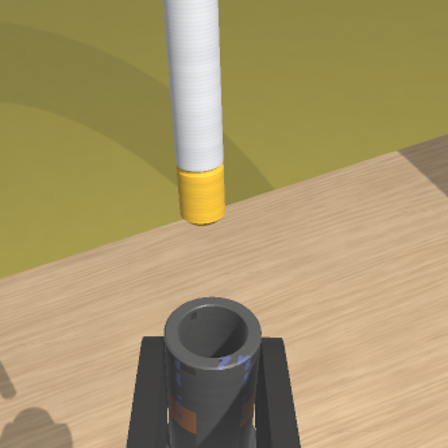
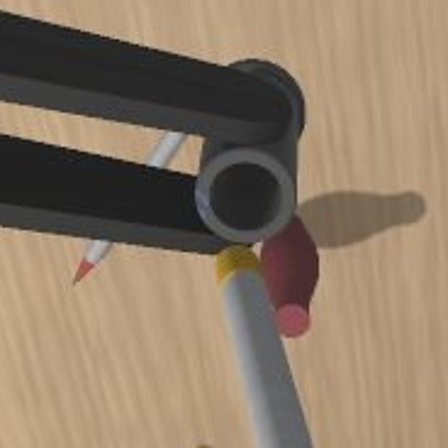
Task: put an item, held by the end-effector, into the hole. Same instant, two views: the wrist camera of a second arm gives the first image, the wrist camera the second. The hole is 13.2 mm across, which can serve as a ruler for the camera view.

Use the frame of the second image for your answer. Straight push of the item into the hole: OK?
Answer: Not yet. Swing the item's rear end 9° to the left, pivoting on its leading end. Then slide it straight in.
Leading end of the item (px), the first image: [202, 217]
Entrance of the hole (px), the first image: [212, 330]
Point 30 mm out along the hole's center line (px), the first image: [215, 204]
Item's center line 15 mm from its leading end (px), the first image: [197, 127]
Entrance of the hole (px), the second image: [246, 197]
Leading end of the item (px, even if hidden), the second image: [236, 262]
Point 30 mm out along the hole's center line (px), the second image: [239, 279]
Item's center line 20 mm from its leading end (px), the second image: [252, 324]
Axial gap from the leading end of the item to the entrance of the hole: 28 mm
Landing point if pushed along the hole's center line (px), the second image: [243, 186]
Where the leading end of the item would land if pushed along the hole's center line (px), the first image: [202, 334]
